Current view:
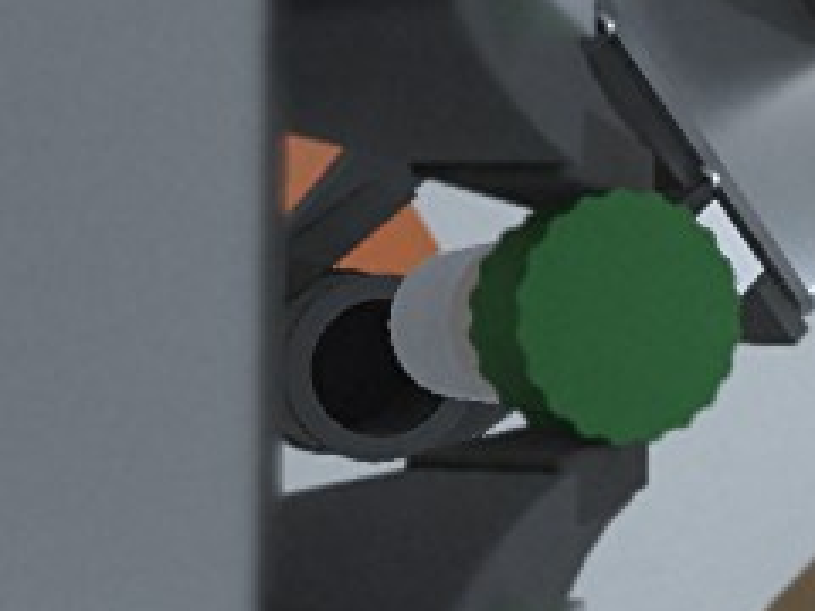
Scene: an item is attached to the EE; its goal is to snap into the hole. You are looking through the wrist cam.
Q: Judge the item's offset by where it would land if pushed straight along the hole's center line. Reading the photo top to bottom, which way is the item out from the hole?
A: Toward the top

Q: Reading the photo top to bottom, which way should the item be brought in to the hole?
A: Toward the bottom

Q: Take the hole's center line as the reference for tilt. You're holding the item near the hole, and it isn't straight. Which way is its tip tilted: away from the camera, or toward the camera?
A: away

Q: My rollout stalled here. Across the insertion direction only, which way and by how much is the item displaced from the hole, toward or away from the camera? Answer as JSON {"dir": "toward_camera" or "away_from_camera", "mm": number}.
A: {"dir": "away_from_camera", "mm": 2.5}
